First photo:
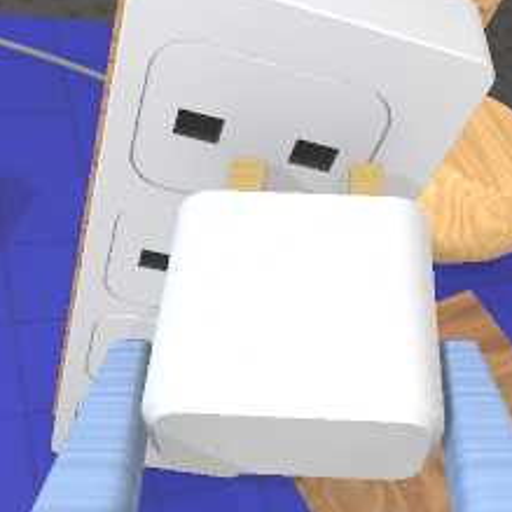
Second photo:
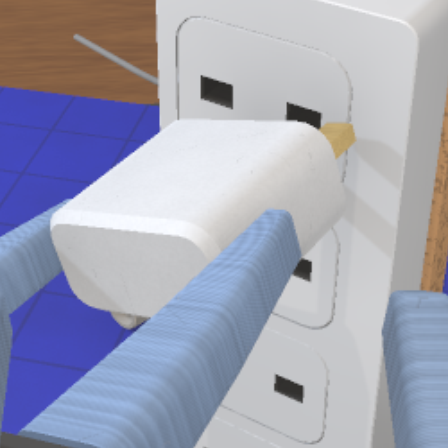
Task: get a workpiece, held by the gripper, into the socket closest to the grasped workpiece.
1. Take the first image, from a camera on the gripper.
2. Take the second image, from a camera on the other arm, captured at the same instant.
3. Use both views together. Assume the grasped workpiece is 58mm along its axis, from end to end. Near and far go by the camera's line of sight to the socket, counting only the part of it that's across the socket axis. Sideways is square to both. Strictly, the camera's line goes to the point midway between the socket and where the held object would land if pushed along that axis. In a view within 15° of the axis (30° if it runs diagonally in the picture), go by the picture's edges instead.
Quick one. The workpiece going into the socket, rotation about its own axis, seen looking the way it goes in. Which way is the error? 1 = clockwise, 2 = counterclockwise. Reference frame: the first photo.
2

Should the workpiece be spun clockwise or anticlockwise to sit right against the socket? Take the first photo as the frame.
clockwise

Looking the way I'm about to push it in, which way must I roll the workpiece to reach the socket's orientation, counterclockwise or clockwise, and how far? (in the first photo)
Clockwise, 18°.

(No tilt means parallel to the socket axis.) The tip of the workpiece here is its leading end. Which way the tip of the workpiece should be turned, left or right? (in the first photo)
It should be turned to the left.

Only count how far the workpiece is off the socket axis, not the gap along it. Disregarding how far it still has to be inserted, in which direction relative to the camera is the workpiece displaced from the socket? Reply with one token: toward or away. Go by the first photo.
away

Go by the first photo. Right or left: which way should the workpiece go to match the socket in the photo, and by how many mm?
Left, 9.5 mm

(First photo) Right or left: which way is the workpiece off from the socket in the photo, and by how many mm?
Right, 9.5 mm
